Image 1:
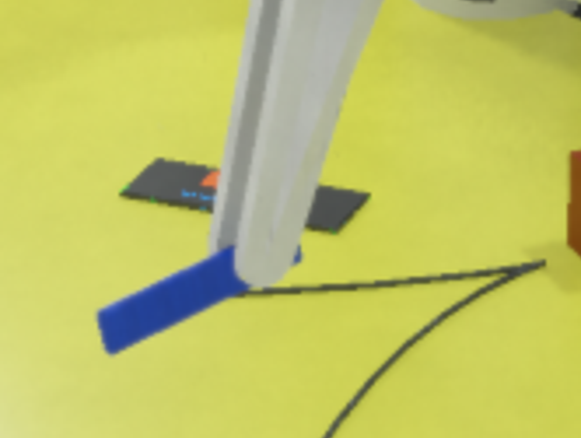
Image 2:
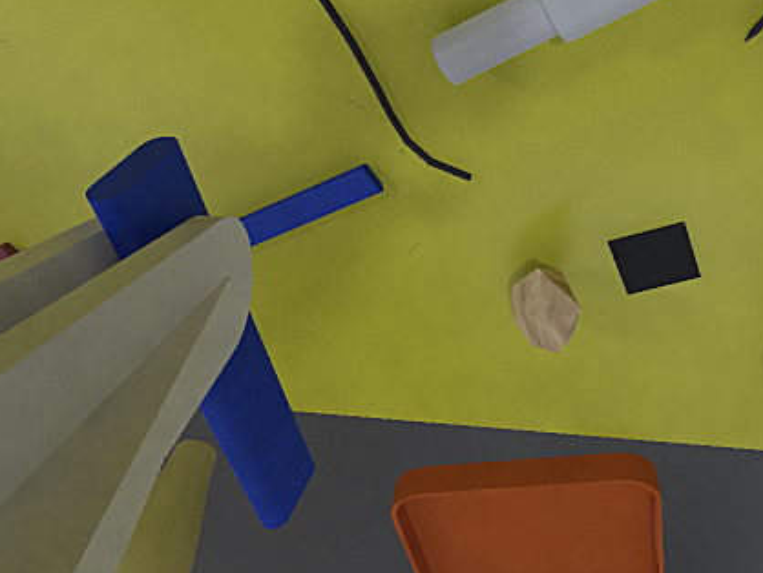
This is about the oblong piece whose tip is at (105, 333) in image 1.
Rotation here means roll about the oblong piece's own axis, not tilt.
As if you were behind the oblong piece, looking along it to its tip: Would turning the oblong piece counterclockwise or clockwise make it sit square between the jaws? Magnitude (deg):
counterclockwise, 14°
